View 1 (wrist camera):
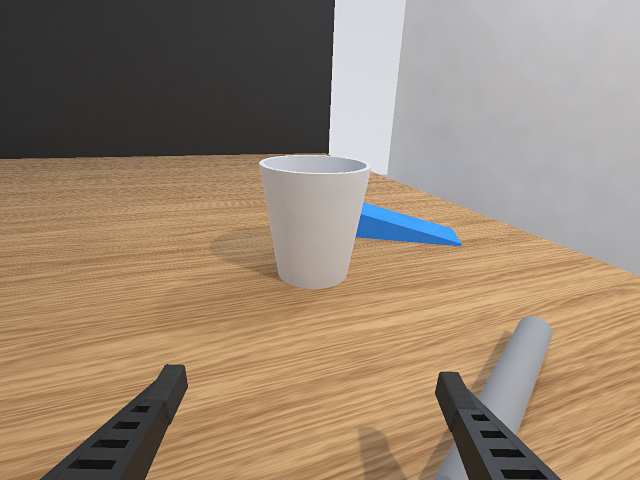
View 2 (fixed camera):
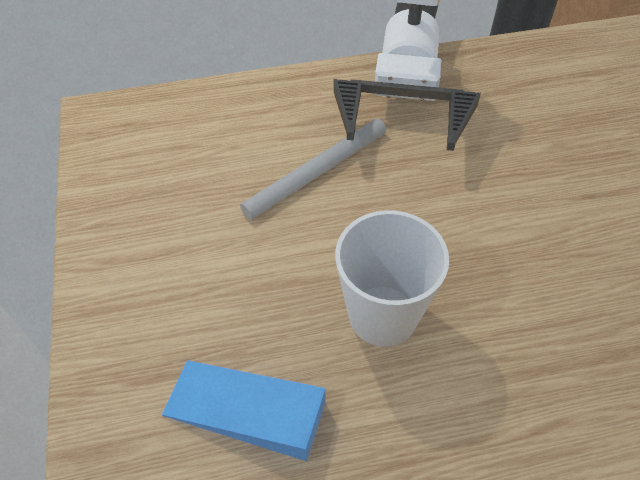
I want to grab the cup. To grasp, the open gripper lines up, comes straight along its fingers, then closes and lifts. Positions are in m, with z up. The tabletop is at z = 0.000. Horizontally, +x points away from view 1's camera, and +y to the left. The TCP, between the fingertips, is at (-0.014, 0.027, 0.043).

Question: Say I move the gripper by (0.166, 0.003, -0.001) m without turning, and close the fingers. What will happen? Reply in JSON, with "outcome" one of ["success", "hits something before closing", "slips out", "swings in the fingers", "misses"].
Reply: {"outcome": "success"}

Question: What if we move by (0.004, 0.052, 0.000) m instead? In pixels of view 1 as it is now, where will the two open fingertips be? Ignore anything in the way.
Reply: (45, 364) and (290, 371)

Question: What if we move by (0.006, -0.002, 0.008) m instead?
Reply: (195, 345) and (438, 352)

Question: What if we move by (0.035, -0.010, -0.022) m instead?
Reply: (240, 355) and (425, 360)

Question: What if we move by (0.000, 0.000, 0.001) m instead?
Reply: (186, 373) and (436, 380)
